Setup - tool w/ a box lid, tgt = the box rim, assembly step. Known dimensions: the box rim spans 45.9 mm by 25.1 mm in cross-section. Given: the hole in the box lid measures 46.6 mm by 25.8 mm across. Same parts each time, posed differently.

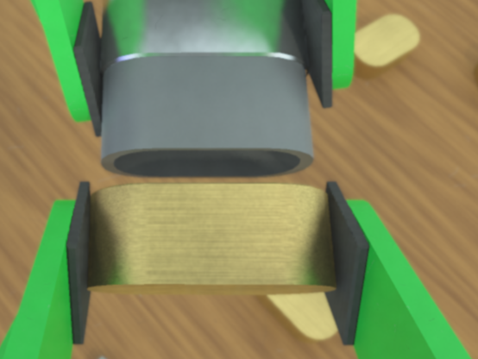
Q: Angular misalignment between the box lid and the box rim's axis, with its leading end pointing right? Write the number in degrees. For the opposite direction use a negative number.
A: 0
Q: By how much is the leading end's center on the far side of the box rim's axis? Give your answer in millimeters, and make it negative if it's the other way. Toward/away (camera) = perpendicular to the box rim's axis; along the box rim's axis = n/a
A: 0
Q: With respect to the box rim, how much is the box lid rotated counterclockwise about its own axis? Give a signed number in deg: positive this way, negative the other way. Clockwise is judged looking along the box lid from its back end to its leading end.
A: 0
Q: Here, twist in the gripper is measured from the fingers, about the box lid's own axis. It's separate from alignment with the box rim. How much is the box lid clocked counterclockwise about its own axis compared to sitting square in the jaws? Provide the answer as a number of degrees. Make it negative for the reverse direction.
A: 0
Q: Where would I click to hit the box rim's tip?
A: (206, 164)
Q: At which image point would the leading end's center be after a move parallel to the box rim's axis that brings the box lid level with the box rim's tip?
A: (206, 164)
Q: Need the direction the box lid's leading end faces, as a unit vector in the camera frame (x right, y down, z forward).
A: [0.00, -0.93, 0.36]

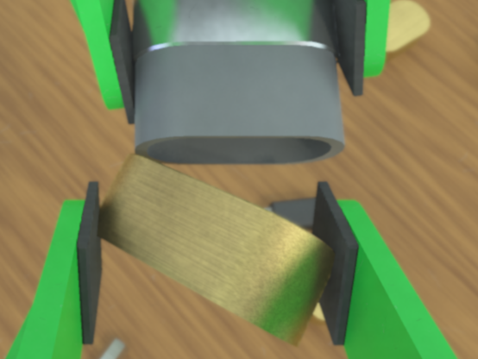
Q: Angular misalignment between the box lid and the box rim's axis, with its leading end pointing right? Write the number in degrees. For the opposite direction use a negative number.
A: +29
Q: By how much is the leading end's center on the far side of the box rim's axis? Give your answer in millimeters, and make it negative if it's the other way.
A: -2
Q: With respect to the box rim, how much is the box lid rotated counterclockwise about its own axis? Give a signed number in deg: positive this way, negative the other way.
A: +28
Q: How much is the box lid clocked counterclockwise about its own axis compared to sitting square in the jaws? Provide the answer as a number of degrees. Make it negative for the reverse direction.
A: +30
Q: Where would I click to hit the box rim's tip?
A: (237, 151)
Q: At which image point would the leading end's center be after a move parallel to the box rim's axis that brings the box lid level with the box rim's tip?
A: (224, 149)
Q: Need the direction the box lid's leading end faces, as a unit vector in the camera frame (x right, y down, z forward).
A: [0.47, -0.86, 0.21]

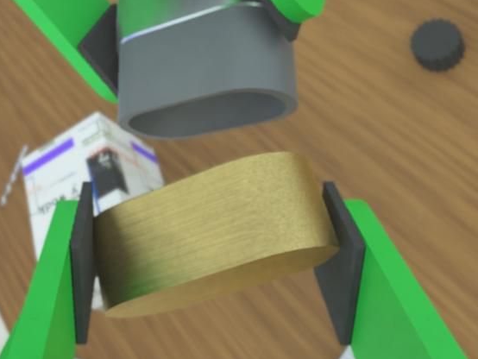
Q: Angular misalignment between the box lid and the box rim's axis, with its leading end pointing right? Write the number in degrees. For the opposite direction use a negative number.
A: -13
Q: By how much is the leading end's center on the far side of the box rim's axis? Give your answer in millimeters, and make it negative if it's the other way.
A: -12
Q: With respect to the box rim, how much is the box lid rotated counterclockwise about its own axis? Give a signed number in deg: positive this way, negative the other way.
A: -9
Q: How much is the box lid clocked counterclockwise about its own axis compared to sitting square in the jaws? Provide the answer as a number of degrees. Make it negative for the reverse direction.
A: +27
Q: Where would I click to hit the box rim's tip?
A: (204, 116)
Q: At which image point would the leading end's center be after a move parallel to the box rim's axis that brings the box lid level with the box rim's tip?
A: (194, 100)
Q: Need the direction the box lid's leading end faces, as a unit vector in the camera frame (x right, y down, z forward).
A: [-0.22, -0.87, 0.44]

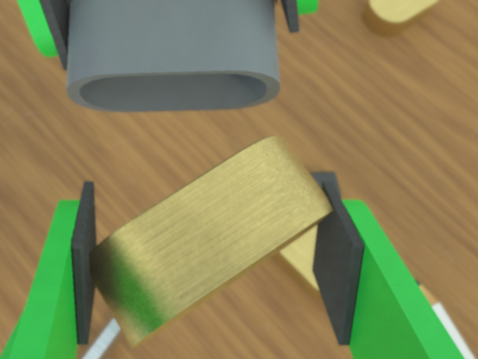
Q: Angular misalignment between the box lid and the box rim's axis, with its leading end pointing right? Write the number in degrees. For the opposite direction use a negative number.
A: -32
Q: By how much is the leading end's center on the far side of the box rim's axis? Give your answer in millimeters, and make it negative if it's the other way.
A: +6
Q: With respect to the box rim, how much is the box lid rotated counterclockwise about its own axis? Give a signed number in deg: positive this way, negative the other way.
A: -4
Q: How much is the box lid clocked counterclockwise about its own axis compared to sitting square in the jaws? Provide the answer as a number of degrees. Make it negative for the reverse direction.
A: +1
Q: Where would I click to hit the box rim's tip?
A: (172, 93)
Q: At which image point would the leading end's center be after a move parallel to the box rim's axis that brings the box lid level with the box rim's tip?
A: (182, 102)
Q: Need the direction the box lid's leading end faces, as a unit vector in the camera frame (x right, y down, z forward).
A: [-0.53, -0.78, 0.33]

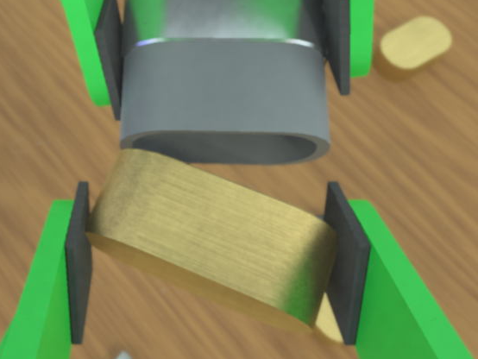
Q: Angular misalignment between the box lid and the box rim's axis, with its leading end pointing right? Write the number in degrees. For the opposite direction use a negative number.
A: +20
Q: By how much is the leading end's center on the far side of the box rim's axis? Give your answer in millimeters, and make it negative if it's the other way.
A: 0
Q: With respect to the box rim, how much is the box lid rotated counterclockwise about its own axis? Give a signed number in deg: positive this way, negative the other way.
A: -2
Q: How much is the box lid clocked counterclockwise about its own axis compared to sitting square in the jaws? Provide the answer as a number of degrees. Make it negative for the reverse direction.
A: 0
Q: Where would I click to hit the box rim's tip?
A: (223, 149)
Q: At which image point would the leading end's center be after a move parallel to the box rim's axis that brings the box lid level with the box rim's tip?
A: (223, 148)
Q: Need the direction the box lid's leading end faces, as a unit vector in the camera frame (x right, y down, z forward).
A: [0.39, -0.85, 0.36]

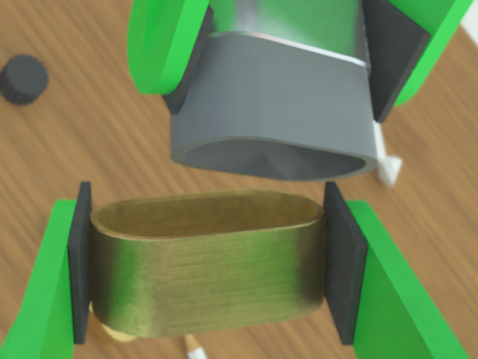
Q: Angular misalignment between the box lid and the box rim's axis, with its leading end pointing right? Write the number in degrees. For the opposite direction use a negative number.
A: +3
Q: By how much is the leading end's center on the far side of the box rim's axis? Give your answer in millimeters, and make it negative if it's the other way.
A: +3
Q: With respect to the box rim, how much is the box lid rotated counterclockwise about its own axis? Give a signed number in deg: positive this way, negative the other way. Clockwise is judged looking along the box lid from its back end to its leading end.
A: +14
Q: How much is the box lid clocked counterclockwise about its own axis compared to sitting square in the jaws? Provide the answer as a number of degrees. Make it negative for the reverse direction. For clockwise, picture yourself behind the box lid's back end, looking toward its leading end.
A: -15
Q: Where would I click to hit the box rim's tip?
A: (276, 161)
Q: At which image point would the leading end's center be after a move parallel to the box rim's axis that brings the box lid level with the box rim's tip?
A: (206, 168)
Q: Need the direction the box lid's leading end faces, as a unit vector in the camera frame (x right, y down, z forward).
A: [-0.01, -0.99, -0.13]
